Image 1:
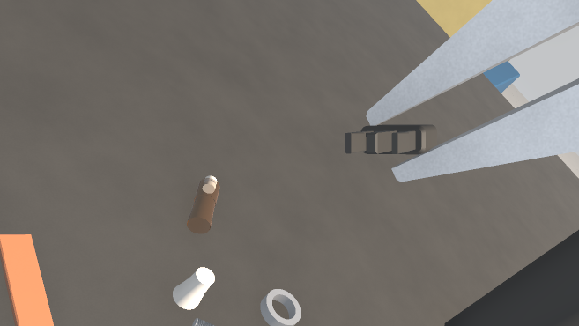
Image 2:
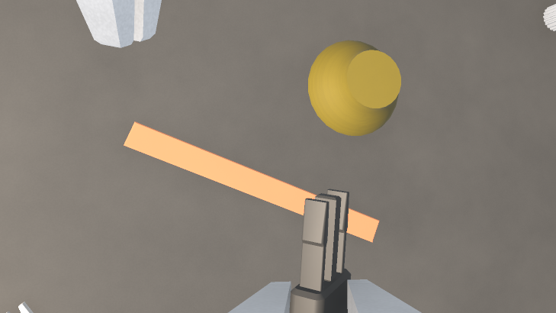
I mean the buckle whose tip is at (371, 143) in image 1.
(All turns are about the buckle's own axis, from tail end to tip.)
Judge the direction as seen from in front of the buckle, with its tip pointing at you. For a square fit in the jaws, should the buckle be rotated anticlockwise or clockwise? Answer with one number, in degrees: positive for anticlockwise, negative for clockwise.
+25.0
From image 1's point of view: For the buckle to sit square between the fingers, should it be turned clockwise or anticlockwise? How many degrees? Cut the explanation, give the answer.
anticlockwise, 25.0 degrees
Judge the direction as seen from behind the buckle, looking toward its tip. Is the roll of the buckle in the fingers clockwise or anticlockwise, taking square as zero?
anticlockwise
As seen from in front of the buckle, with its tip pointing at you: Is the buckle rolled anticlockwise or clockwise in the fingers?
clockwise
